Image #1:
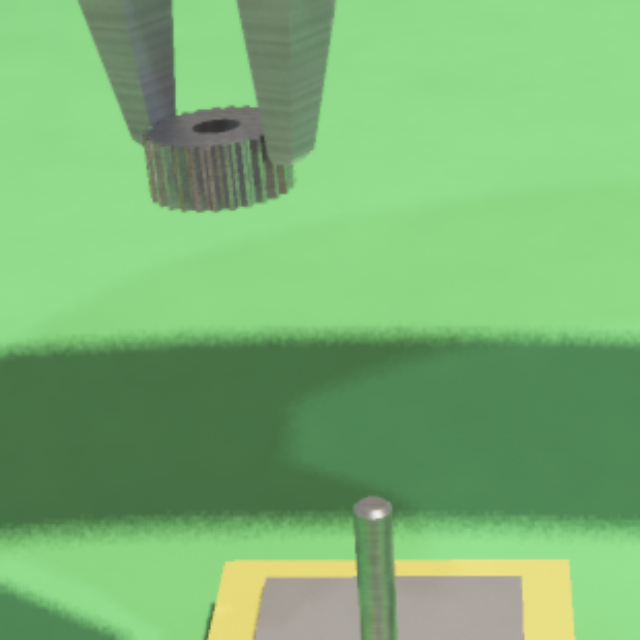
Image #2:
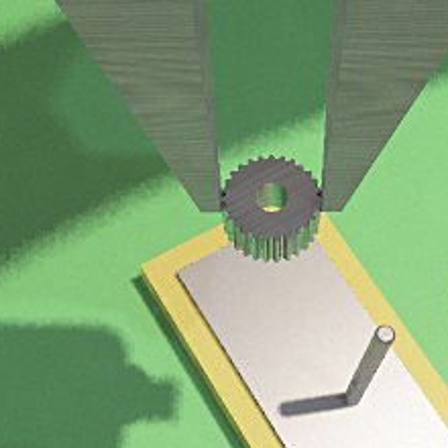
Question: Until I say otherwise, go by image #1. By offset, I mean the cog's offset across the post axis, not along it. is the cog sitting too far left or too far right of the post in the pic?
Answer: too far left

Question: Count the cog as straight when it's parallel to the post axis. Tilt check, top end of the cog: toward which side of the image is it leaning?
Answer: Left

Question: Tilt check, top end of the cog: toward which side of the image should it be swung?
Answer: Right

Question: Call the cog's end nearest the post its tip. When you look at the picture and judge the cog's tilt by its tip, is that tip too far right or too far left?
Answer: The tip is too far right.

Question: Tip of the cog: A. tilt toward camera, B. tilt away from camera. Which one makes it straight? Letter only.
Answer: B

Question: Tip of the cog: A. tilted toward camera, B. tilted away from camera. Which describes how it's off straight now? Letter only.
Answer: A

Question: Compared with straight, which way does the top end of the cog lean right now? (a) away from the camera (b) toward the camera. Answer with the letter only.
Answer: a

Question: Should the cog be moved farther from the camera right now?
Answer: No
